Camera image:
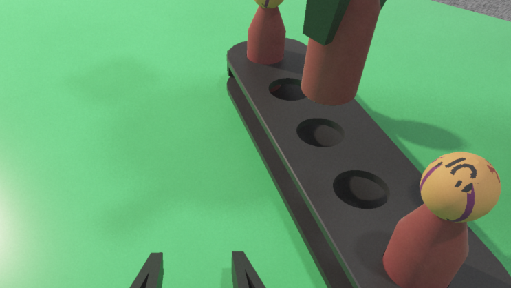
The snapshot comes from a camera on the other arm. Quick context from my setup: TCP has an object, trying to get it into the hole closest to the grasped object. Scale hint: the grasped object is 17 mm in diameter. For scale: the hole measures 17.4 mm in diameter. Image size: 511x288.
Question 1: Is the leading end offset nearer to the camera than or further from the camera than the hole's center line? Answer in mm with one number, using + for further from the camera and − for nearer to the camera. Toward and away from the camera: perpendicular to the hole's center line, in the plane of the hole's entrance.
-9.8

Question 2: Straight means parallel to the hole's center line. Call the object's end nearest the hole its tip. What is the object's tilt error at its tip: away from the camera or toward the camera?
The tip is off by 5° away from the camera.

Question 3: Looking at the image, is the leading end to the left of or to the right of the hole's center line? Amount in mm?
0.0 mm

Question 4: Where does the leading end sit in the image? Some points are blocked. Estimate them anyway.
(328, 89)

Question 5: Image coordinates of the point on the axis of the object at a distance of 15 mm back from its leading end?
(338, 46)

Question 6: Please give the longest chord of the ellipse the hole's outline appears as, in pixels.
49

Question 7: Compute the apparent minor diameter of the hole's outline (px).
29

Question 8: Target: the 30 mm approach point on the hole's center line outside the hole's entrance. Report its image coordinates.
(334, 56)

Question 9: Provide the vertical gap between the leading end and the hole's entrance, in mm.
23.9

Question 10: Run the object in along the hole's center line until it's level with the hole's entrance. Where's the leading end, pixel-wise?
(317, 148)
